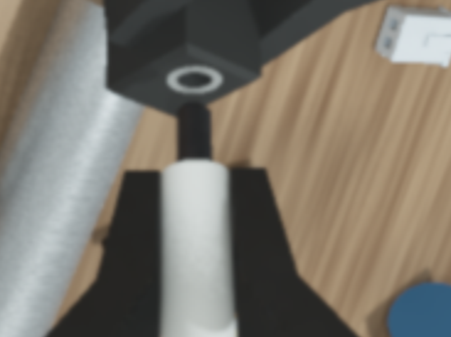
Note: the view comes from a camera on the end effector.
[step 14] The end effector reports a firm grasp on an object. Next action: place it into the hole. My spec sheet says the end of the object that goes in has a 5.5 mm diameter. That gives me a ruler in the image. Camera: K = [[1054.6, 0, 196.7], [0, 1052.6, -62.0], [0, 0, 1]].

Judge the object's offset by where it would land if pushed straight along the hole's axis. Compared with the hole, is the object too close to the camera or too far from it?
Too close
